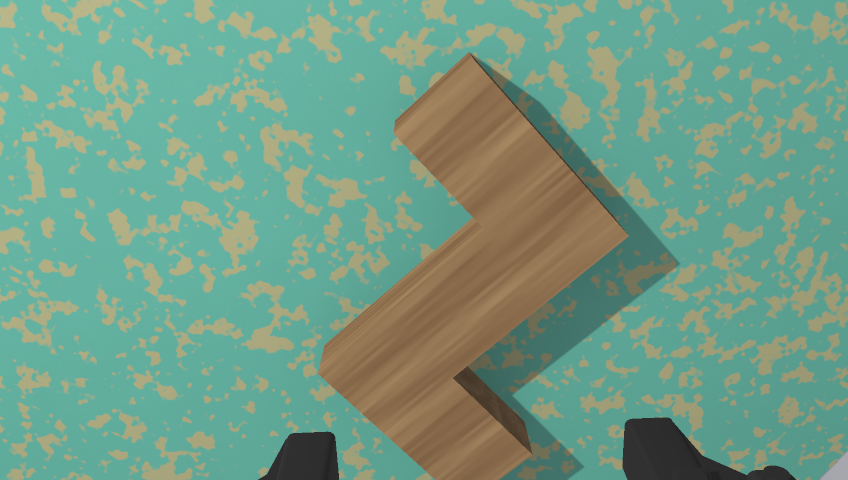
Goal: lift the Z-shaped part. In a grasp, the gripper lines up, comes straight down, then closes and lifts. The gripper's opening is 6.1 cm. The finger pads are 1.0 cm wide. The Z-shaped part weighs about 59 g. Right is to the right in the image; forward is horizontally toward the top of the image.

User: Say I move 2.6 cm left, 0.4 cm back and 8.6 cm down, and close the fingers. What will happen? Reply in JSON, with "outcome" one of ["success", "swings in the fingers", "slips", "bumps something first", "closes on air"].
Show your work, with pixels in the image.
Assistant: Open fingertips: (279, 306) and (470, 297)
Their height above the table: 0.5 cm
Way in: a finger hits the Z-shaped part at (478, 334).
Answer: {"outcome": "bumps something first"}
